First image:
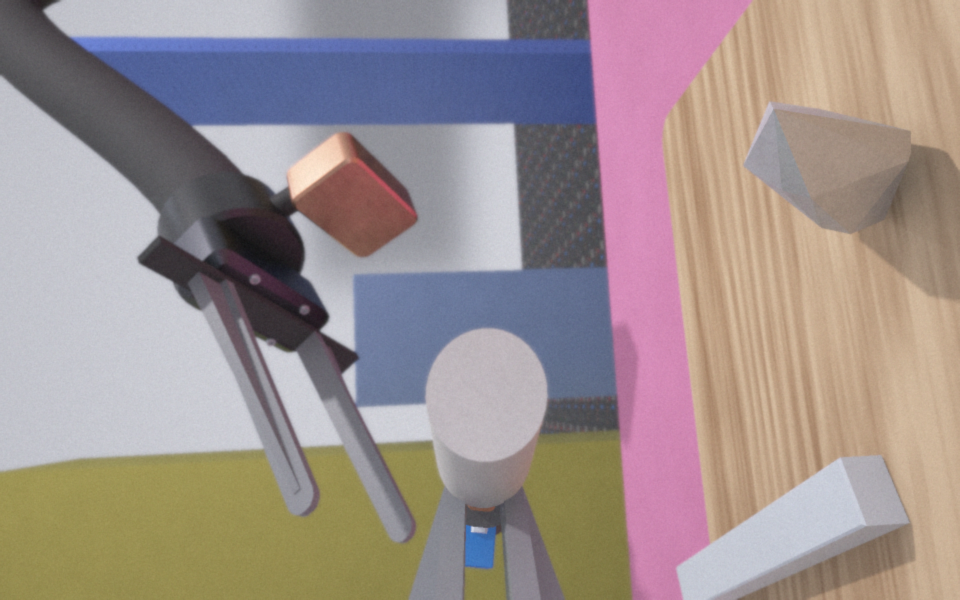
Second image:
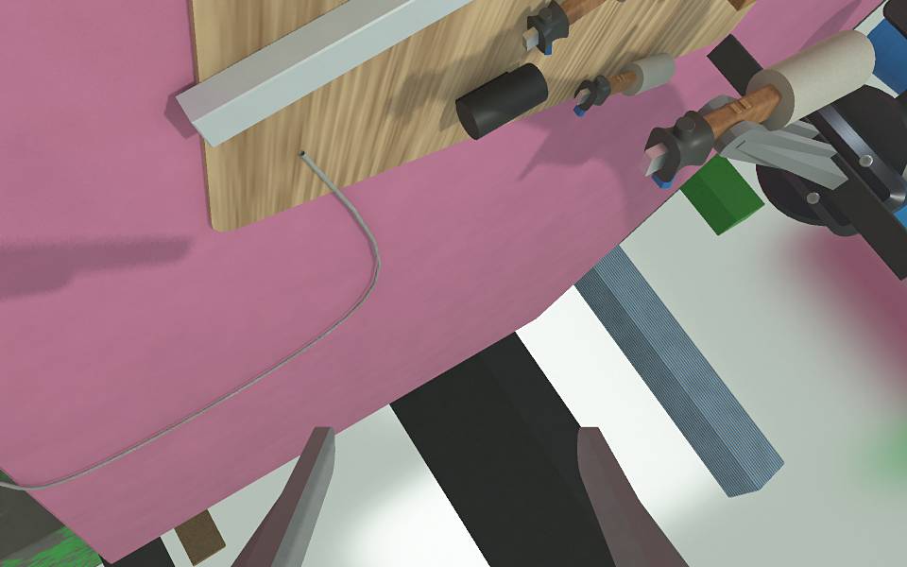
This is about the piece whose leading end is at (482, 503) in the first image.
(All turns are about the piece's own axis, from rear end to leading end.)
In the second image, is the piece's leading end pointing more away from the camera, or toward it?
Toward

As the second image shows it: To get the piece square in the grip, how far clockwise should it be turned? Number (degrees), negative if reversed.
5

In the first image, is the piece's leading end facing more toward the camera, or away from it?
Away

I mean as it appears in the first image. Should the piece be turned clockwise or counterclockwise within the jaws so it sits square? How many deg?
Counterclockwise, 5°
